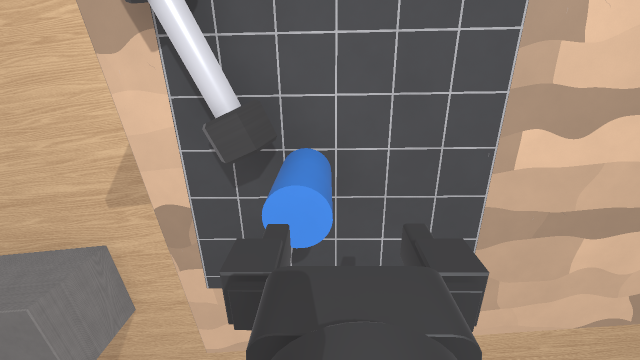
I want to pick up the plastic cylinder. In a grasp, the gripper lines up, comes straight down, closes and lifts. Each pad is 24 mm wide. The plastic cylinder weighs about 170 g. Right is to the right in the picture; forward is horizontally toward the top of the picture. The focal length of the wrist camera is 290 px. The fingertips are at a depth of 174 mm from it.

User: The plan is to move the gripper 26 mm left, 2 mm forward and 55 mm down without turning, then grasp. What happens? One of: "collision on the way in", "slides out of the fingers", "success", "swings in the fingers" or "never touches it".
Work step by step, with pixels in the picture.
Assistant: Open fingertips: (265, 198) and (350, 198)
Their height above the table: 70 mm
Way in: clear.
The fingers overlap it by 24 mm from their tips.
Width at the pads: 50 mm
Once gripped, the pads press on it head-on.
Weight: about 170 g
Center of mass: (302, 191), 4 mm horizontally from the middle of where it's gripped
The pads can hold that.
Answer: success

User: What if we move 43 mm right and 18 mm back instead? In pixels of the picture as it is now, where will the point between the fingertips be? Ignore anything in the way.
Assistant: (414, 265)

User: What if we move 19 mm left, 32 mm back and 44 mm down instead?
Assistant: (316, 243)

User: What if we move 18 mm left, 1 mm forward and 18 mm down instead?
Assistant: (316, 223)

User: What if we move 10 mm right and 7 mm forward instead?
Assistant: (363, 230)

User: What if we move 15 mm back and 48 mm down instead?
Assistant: (341, 221)

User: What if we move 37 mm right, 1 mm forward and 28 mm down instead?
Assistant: (396, 217)

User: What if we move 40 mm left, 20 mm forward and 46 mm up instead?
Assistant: (260, 258)

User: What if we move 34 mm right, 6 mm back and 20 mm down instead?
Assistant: (394, 231)
